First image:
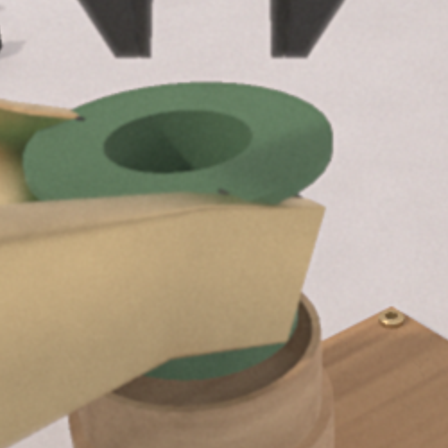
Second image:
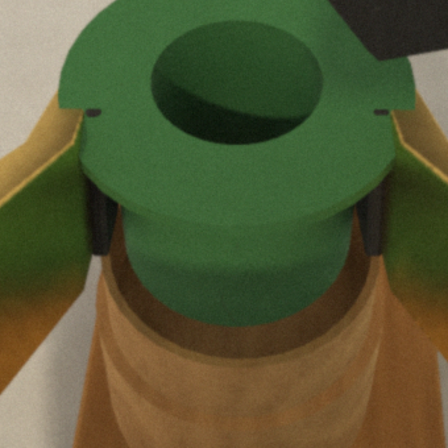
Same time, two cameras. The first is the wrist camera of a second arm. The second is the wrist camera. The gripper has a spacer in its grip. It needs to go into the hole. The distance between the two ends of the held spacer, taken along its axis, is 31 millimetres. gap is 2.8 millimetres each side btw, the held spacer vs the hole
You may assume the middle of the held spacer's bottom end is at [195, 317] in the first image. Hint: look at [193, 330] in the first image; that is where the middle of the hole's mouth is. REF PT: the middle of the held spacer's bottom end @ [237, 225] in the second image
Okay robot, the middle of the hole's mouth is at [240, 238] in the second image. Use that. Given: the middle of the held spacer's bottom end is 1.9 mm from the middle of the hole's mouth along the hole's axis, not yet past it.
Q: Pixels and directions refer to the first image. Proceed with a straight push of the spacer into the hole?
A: Yes. It's lined up and straight, so guide it straight in.
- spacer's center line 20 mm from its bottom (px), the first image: [184, 208]
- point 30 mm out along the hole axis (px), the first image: [176, 162]
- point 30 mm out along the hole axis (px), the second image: [241, 101]
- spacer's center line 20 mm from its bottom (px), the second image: [237, 137]
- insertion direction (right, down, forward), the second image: [0.00, 0.72, 0.69]
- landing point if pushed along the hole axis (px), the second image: [237, 233]
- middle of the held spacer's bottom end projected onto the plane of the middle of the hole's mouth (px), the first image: [196, 326]
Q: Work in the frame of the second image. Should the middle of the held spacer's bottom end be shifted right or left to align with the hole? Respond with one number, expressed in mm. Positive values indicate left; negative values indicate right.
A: -0.4
